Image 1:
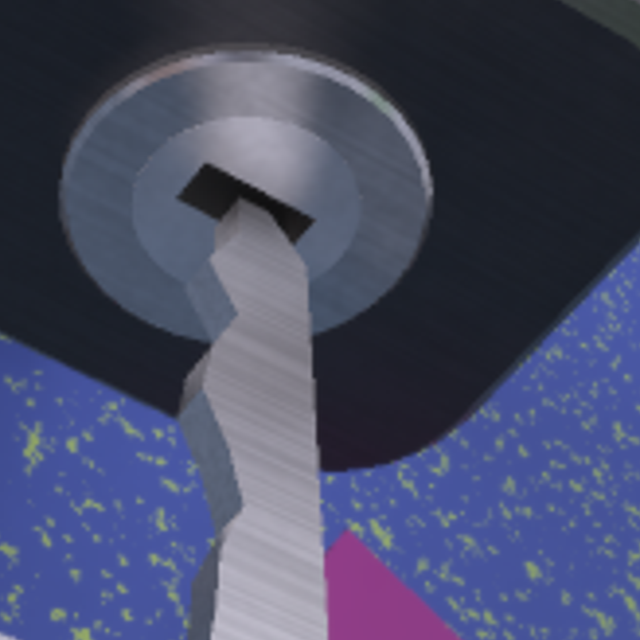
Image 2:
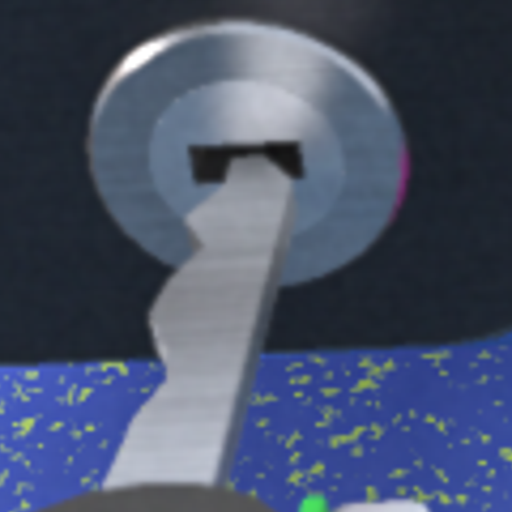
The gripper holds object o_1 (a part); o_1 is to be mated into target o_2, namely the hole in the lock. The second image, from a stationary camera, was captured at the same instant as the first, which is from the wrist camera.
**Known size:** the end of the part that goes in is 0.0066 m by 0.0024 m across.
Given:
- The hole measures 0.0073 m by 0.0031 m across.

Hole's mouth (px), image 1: [246, 208]
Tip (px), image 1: [242, 220]
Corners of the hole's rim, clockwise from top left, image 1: [206, 160], [316, 219], [285, 255], [175, 198]
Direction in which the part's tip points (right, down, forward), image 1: [-0.01, -0.46, 0.89]
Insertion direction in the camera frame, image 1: [0.00, -0.47, 0.88]
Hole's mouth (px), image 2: [246, 162]
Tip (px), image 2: [250, 172]
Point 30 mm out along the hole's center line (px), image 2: [158, 479]
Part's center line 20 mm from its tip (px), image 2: [194, 370]
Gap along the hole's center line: 0.2 mm
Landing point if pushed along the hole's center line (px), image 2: [251, 170]
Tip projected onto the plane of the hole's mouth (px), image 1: [242, 218]

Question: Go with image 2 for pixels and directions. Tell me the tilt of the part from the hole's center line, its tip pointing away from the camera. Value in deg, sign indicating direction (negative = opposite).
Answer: +0.8

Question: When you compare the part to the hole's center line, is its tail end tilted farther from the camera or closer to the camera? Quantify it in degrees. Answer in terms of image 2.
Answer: 0.8 degrees closer

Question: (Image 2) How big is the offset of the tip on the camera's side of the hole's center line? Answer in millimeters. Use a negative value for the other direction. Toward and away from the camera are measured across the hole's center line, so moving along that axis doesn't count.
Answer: -0.6

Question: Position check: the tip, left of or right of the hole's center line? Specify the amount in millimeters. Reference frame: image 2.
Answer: 0.4 mm right
